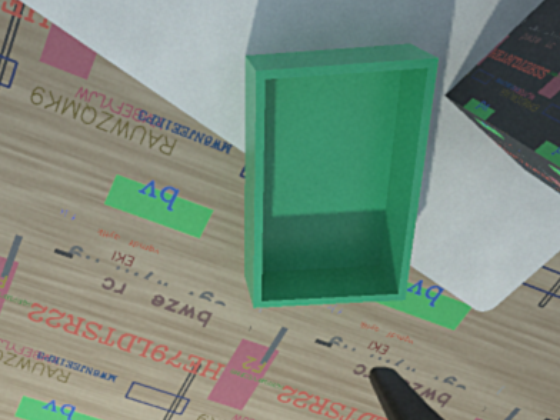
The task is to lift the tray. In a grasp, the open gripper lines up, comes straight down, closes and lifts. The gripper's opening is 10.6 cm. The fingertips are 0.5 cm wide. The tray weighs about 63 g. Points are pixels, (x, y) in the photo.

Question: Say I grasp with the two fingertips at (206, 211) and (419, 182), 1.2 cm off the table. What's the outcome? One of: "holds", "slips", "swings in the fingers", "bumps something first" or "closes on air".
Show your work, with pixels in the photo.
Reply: Way in: clear.
The fingers overlap it by 1.8 cm from their tips.
Width at the pads: 7.6 cm
Once gripped, the pads press on it about 5° from head-on.
Weight: about 63 g
Center of mass: (325, 178), 1.0 cm horizontally from the middle of where it's gripped
The pads can hold that.
Answer: holds
